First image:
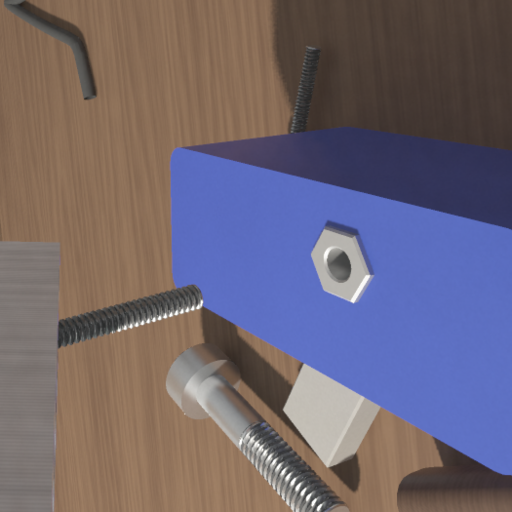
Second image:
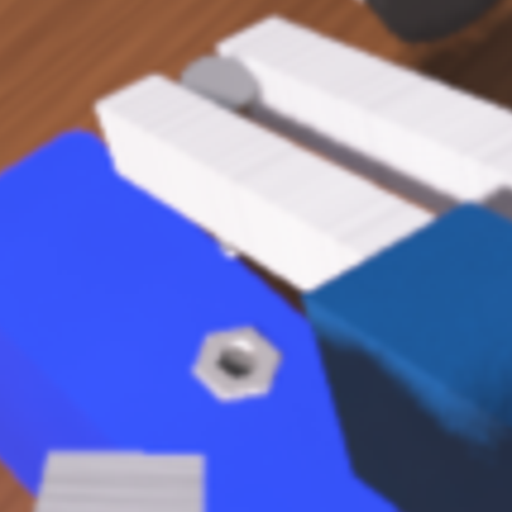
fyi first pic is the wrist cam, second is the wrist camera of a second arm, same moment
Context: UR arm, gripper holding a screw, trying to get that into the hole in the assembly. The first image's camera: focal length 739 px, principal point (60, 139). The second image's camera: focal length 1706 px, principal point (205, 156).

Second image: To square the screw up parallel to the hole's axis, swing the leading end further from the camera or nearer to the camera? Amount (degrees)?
1.4° nearer
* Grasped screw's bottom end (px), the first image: (196, 296)
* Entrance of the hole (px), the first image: (337, 264)
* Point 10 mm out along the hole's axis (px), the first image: (290, 274)
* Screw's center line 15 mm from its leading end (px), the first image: (110, 319)
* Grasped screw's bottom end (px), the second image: (233, 243)
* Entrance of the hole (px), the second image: (237, 360)
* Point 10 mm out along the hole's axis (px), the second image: (236, 321)
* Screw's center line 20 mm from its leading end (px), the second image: (224, 150)
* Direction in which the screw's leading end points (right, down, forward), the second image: [0.07, 0.63, 0.77]
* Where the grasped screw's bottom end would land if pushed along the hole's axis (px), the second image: (235, 360)
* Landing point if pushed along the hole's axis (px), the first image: (336, 265)
